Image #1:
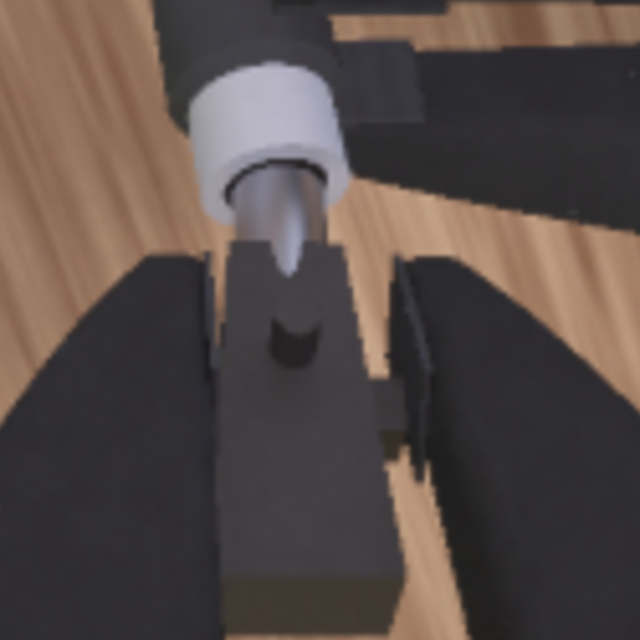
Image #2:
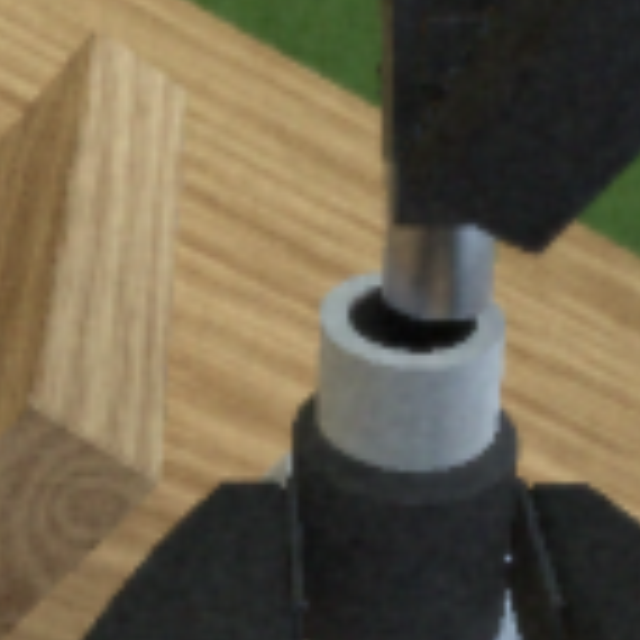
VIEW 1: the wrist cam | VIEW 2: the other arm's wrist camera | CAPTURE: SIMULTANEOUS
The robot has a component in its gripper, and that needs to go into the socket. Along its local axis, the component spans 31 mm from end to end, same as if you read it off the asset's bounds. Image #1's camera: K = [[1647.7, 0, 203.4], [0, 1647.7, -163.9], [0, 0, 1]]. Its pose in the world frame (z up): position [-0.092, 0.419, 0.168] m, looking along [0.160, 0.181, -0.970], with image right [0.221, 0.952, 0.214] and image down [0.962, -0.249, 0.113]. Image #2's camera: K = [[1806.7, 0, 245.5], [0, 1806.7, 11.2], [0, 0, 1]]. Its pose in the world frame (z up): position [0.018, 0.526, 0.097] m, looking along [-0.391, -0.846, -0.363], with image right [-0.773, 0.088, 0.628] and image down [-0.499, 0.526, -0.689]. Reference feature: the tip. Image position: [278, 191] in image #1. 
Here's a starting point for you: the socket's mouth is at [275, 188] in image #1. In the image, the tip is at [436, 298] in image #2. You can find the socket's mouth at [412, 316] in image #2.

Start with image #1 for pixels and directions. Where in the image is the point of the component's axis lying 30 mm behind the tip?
[300, 596]

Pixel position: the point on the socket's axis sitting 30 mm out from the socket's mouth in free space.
[356, 584]

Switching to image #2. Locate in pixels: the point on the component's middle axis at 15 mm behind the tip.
[450, 70]

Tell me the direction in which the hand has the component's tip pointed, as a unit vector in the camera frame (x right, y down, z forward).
[-0.03, 0.97, 0.26]

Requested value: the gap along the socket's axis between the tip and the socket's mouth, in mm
1.3 mm

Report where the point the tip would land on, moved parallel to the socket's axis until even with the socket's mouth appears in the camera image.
[435, 315]

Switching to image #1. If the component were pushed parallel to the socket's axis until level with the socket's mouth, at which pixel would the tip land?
[275, 177]

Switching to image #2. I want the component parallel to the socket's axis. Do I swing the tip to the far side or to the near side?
Far side

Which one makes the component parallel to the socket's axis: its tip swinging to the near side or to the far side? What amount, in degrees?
Far side, 8 degrees

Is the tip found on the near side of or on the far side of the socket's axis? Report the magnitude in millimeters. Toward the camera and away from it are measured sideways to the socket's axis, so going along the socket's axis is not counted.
Far side, 0.3 mm

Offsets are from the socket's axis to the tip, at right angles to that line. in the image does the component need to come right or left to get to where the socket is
left

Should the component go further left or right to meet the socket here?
left
